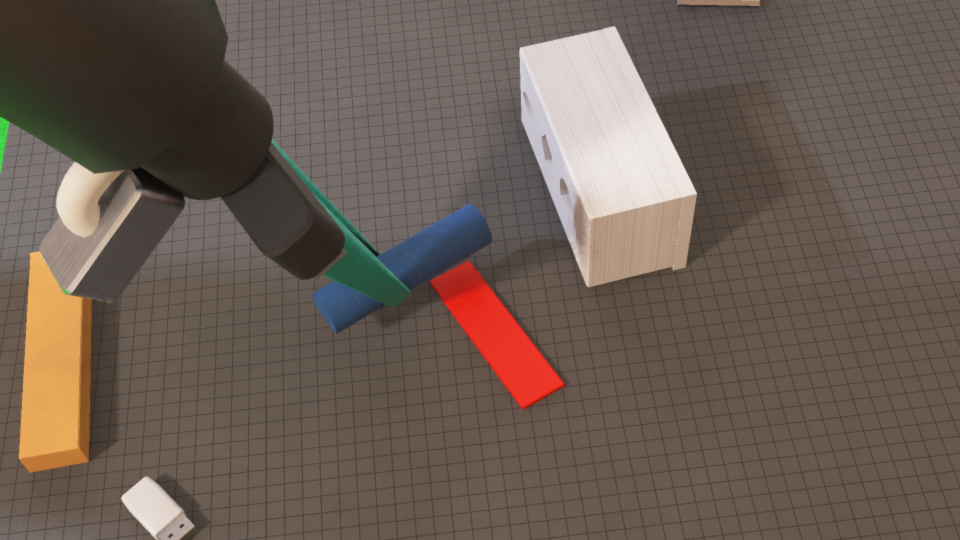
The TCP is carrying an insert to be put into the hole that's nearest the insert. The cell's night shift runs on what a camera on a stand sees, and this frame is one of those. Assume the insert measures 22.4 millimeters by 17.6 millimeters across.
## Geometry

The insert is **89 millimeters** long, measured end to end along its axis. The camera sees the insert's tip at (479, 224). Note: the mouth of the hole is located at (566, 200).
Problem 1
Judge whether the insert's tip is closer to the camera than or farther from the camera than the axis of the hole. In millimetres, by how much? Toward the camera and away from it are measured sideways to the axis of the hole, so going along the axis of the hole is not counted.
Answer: Unclear from this view: probably between 5 mm closer and 6 mm farther. A closer look or another angle would help.
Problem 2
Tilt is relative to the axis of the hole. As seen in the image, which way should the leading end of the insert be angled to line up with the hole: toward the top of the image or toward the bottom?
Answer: bottom
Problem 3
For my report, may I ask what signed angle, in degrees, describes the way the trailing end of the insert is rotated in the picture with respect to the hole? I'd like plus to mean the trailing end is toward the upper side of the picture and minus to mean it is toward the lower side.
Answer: -16°
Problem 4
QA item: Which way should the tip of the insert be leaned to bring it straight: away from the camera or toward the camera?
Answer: The tip should be leaned 12° toward the camera.
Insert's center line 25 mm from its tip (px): (437, 248)
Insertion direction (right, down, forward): [0.97, -0.24, 0.11]
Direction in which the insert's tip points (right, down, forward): [0.82, -0.49, 0.29]
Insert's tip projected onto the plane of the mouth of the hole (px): (566, 203)
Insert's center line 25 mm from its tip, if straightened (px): (430, 235)
